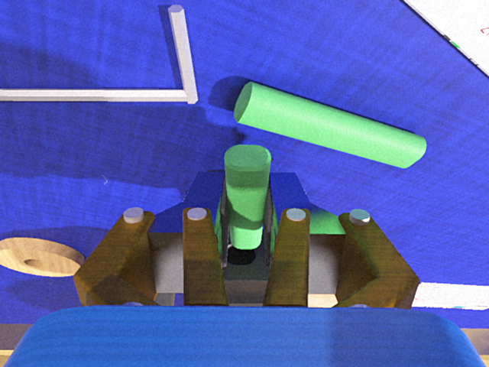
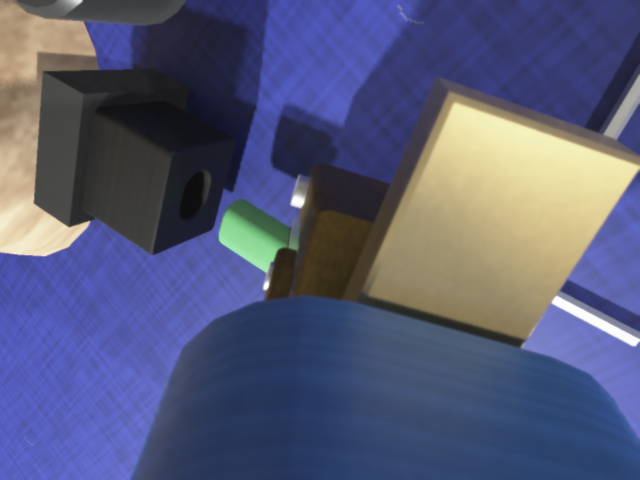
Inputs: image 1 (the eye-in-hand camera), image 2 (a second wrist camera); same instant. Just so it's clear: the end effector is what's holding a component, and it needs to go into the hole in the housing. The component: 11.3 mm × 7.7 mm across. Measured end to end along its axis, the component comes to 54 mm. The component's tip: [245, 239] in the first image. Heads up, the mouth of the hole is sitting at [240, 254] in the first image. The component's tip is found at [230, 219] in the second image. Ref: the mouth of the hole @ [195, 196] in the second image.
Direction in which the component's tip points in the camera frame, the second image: [-0.81, -0.49, 0.32]
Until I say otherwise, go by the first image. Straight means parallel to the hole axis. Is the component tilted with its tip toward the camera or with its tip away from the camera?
It's tilted 2° with its tip away from the camera.
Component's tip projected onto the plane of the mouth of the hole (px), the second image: [200, 201]
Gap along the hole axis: 8.7 mm
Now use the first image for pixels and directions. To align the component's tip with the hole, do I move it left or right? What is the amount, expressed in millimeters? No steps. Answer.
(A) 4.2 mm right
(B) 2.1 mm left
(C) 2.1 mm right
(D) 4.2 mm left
B
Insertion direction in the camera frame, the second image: [-0.83, -0.48, 0.29]
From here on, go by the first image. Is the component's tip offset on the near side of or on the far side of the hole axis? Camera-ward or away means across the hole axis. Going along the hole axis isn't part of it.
Far side
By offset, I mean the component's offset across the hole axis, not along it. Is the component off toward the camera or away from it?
away
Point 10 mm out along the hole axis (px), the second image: [230, 217]
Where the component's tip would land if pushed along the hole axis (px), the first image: [245, 248]
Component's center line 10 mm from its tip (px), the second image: [265, 242]
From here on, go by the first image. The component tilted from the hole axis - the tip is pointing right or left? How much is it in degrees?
0°
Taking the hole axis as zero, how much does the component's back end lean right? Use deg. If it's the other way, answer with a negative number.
0
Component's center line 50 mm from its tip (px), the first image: [247, 166]
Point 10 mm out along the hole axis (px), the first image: [240, 243]
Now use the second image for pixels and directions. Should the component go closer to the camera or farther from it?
Closer
